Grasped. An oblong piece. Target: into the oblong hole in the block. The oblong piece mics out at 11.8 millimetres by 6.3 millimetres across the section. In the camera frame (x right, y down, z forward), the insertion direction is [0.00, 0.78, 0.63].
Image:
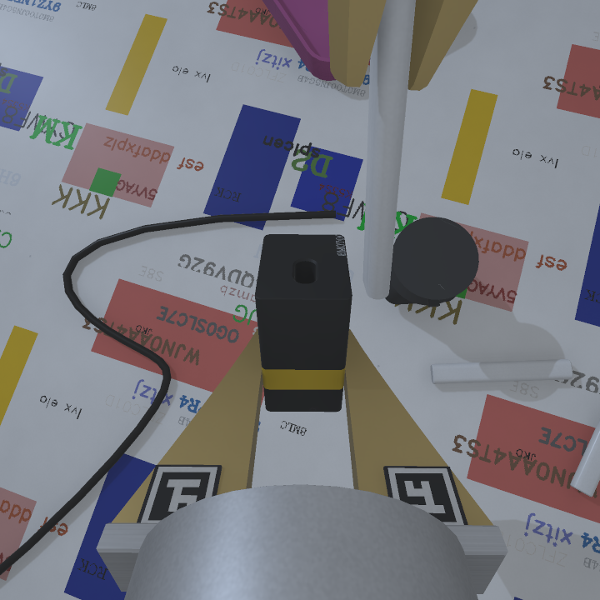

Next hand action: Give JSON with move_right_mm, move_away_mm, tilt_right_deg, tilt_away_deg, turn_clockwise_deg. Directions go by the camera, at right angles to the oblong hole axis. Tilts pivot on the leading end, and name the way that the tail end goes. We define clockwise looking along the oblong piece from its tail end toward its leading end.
{"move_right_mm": -21.0, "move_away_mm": 7.1, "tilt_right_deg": 4, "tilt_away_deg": 4, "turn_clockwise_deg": 4}

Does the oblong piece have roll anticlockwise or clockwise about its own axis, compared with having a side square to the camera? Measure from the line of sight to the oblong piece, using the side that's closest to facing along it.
Anticlockwise

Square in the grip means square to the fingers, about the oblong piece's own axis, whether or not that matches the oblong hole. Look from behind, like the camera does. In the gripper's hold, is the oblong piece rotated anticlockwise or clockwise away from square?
It's rotated clockwise by 25 degrees.

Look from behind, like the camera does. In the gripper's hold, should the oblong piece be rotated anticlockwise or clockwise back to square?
It should be rotated anticlockwise by 25 degrees.
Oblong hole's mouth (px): (305, 270)
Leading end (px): (375, 286)
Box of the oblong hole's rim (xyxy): [294, 259, 316, 282]
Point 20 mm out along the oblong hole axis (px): (305, 211)
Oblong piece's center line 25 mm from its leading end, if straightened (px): (386, 207)
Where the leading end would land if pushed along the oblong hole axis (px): (375, 289)
